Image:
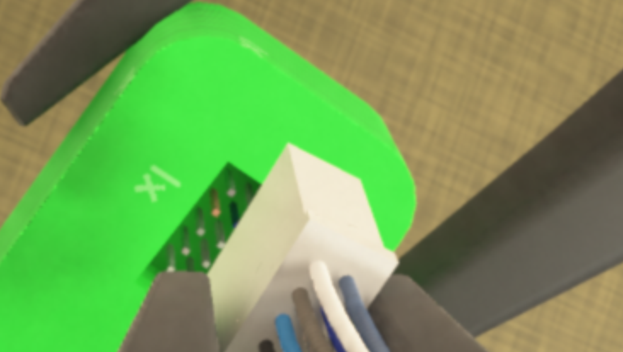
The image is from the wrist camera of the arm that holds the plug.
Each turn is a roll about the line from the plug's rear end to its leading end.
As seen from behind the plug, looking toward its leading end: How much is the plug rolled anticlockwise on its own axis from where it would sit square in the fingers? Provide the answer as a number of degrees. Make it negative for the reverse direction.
-27
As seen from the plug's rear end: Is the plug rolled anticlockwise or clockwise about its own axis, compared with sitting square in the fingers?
clockwise
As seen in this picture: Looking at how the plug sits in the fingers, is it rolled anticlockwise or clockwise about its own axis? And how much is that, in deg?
clockwise, 27°
